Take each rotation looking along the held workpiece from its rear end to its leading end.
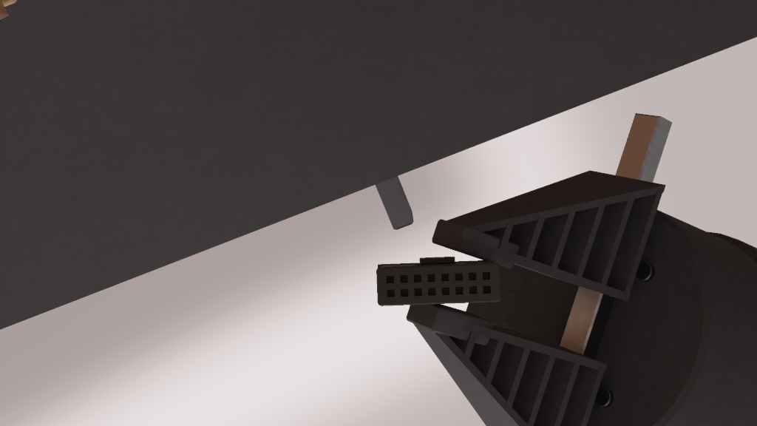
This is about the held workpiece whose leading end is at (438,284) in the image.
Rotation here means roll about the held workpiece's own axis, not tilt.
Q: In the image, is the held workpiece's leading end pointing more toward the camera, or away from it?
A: toward
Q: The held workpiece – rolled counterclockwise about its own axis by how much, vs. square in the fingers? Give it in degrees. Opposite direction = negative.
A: -21
